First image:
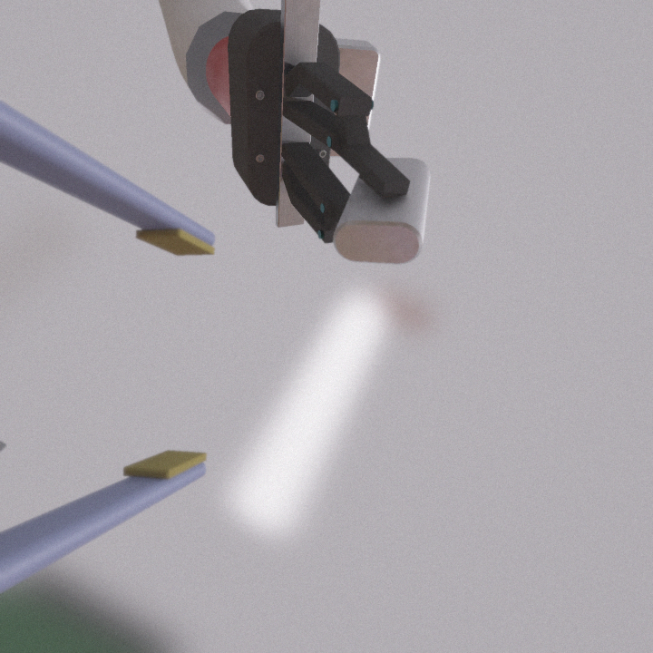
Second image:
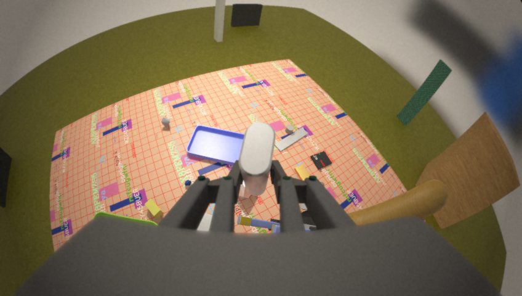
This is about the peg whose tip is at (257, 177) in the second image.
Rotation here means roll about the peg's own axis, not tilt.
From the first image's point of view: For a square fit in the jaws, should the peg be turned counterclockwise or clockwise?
clockwise
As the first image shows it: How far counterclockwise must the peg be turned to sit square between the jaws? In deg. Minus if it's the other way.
-10.3
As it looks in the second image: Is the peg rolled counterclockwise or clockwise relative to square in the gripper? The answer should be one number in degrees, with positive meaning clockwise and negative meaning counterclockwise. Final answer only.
10.3
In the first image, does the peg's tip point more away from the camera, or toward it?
toward
